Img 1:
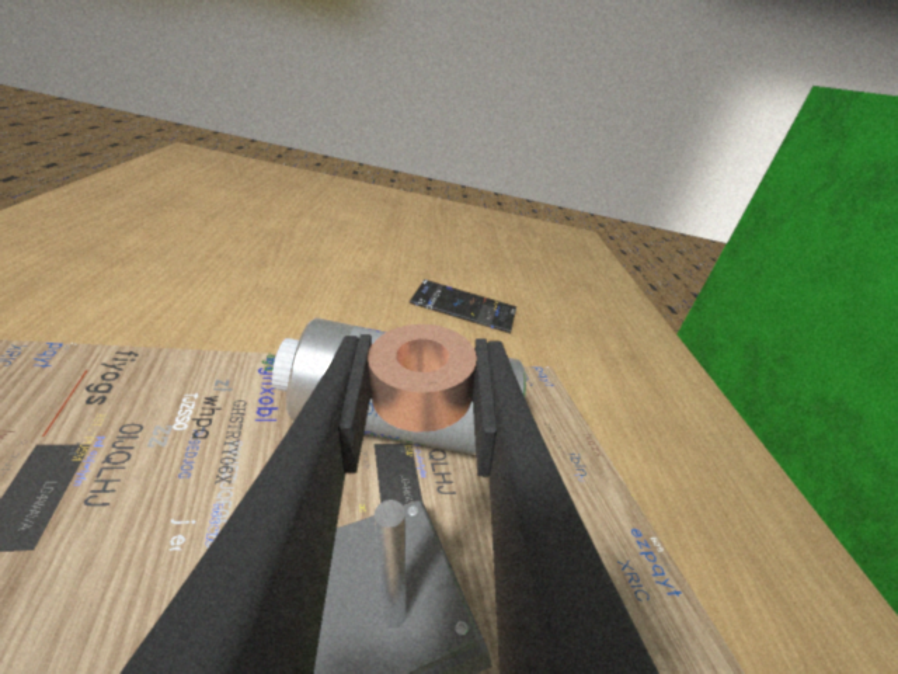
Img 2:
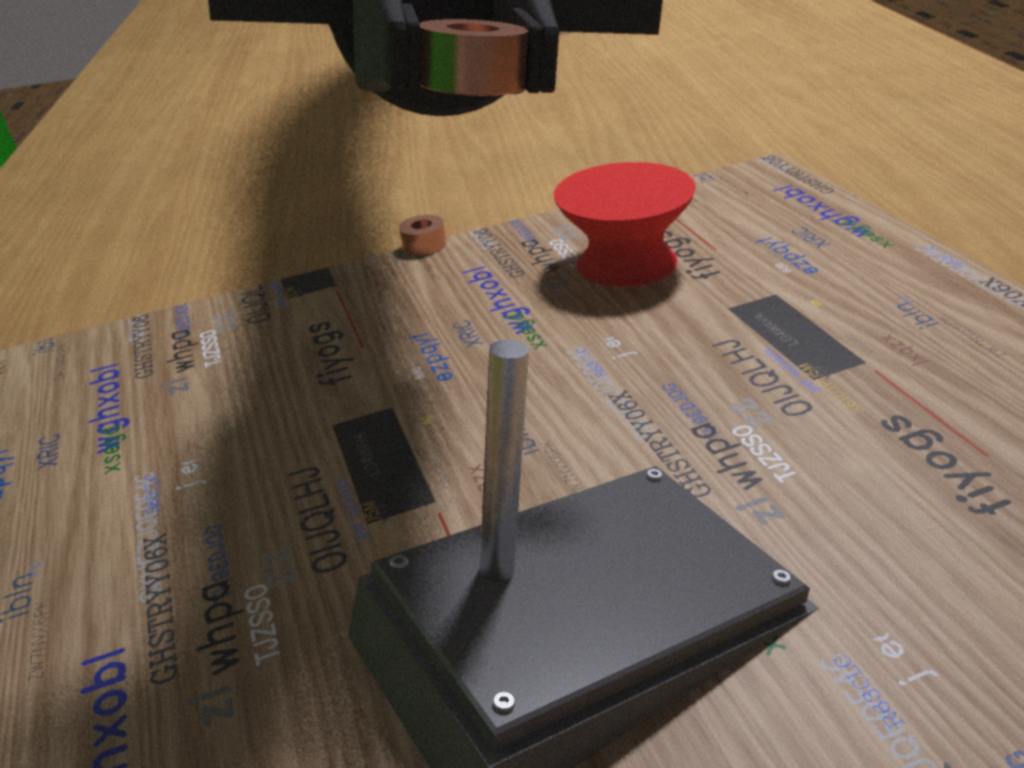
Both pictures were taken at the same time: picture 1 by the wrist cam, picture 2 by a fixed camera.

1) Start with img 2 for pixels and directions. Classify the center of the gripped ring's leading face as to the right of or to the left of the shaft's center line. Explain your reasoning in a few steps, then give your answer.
Leading end at x=471, y=84, shaft at x=509, y=348
Gap along the axis ≈ 56.3 mm
Pushed straight on, it lands at x=464, y=333
Its miss has a component of 45.2 px left
Scale that way ≈ 4.34 px/mm
Offset = 45.2 / 4.34 = 10.4 mm
Final answer: left
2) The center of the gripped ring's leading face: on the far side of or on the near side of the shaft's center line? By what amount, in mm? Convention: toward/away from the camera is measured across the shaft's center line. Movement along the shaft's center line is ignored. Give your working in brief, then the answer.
Img 2: leading end at x=471, y=84, shaft at x=509, y=348
Img 1: leading end at x=422, y=394, shaft at x=389, y=513
Let g be the gap along the axis, d the offset away from img 2's camera, and s the offset to the right in img 2
s ≈ -10.4 mm
In img 2 it looks 53.2 mm out along the axis: 0.89 g + 0.46 d + 0.01 s = 53.2
In img 1 it looks 23.4 mm out along the axis: 0.56 g - 0.8 d + 0.23 s = 23.4
Solving: g = 56.2 mm, d = 7.1 mm
Final answer: far side, 7.1 mm
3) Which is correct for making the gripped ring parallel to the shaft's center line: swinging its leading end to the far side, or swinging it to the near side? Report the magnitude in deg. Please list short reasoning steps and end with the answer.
Leading end at x=471, y=84
10 mm back along its center line: x=473, y=32
If it were straight, that would be at x=473, y=32
The difference has a component of 0.1 px to the far side
At about 0.83 px/mm, that's 0.1 / 0.83 = 0.1 mm
Its tail end leans asin(0.1 / 10) = 1° that way, so its leading end points to the near side
Final answer: far side, 1°
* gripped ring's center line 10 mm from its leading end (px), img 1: x=422, y=358
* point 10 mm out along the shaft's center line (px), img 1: x=388, y=492
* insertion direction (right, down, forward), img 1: [-0.05, 0.81, 0.59]
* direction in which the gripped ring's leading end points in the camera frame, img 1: [-0.04, 0.80, 0.60]
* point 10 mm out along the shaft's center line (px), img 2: x=511, y=308
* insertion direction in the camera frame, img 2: [-0.05, 0.87, 0.49]
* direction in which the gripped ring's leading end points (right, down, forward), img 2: [-0.05, 0.88, 0.48]
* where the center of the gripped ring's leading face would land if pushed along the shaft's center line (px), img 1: x=419, y=540
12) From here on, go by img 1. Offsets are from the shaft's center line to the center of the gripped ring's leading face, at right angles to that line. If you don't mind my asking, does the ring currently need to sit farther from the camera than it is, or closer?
farther
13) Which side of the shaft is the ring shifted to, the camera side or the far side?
The camera side, 9.3 mm.
